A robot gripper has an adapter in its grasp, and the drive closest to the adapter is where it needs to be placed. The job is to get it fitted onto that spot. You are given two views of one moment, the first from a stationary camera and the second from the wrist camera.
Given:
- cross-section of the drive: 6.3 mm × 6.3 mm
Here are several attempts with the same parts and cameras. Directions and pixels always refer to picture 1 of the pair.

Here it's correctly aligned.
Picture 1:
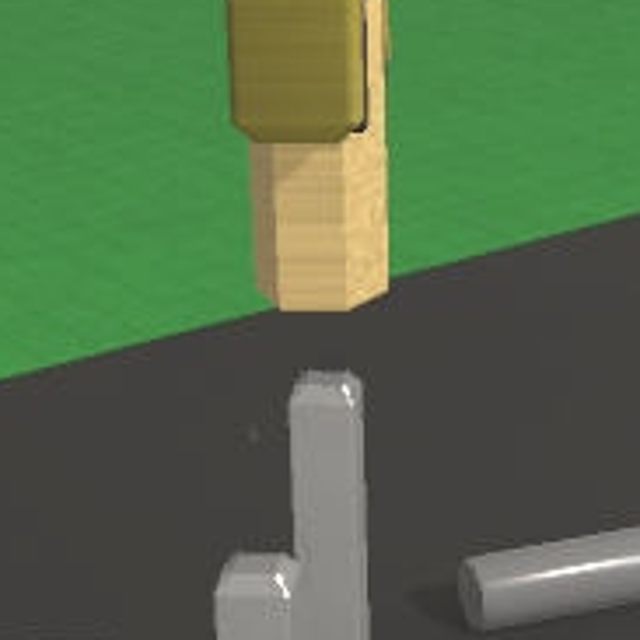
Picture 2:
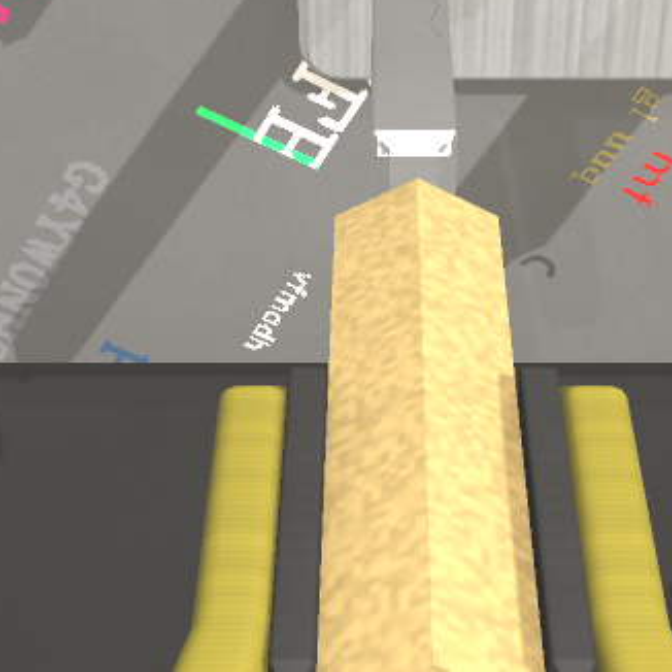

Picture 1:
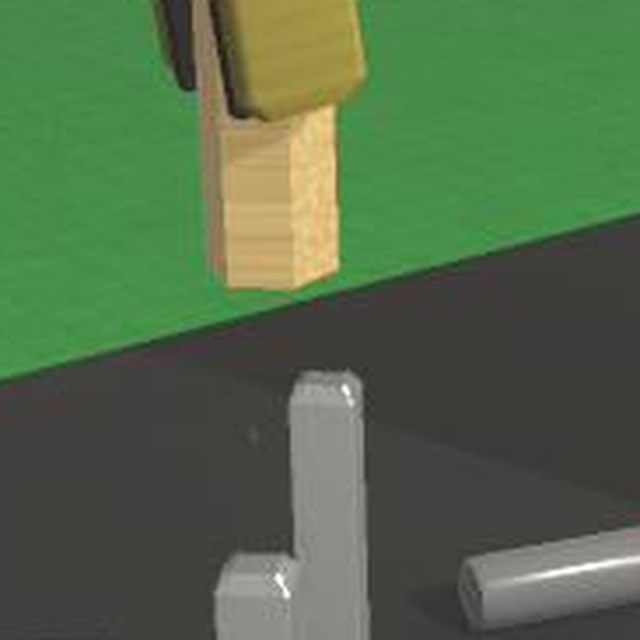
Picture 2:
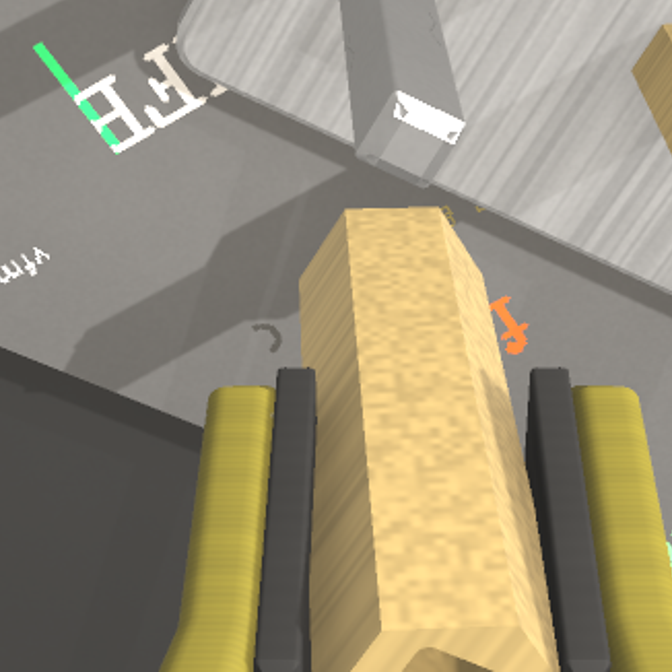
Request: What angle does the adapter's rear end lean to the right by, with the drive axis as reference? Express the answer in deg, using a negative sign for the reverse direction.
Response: 0
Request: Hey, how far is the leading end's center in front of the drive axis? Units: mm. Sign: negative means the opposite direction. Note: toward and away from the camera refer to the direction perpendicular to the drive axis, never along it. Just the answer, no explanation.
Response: -1
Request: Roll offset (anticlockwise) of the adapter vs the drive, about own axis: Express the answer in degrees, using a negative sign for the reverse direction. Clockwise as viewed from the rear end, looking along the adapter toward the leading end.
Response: -1
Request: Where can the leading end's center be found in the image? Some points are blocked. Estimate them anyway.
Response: [272, 270]
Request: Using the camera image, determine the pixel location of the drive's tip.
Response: [324, 378]
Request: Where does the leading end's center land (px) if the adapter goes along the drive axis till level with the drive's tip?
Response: [276, 377]
